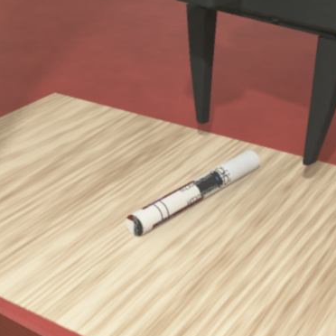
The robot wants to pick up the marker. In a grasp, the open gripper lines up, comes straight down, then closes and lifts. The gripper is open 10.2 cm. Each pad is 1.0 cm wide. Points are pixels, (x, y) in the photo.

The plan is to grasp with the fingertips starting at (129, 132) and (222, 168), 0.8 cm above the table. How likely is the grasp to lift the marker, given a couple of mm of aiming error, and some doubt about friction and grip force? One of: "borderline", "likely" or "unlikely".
unlikely
